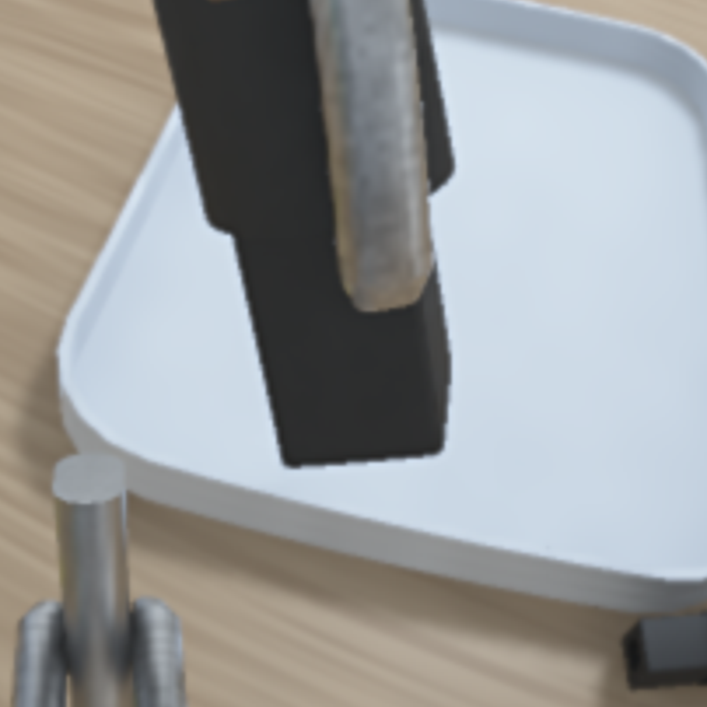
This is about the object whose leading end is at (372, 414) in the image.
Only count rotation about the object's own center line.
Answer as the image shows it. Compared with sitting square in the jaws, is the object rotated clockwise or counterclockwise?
clockwise

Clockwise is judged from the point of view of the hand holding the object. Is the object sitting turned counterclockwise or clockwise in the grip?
clockwise
